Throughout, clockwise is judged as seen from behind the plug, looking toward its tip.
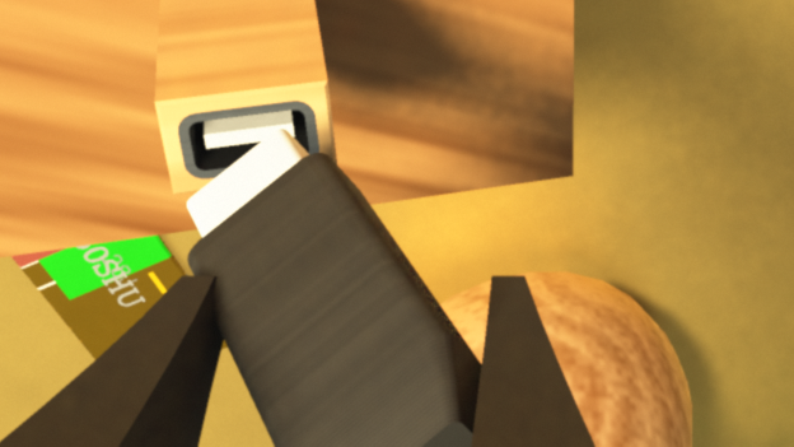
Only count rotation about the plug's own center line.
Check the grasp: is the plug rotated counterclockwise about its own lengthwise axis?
Yes

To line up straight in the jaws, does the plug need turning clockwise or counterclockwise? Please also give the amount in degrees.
28° clockwise
